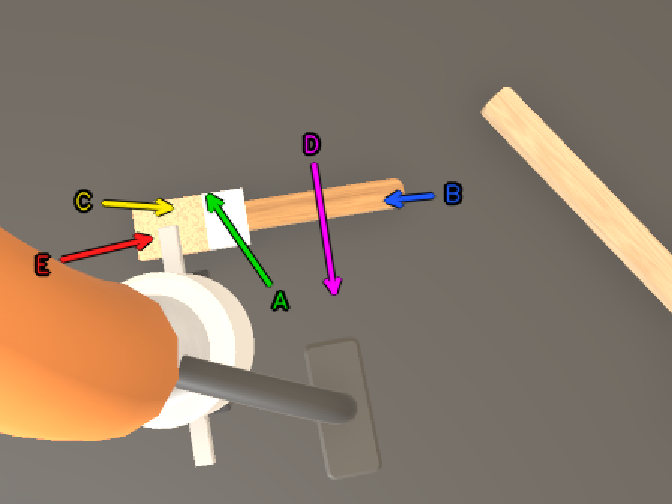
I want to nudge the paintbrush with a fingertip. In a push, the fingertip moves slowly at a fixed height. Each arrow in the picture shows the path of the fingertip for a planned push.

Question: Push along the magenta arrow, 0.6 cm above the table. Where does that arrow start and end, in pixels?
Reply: From (314, 165) to (334, 291)

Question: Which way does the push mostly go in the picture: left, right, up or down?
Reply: down

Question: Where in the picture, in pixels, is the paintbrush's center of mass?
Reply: (251, 215)

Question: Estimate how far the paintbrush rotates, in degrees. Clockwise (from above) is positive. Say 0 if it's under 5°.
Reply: 45
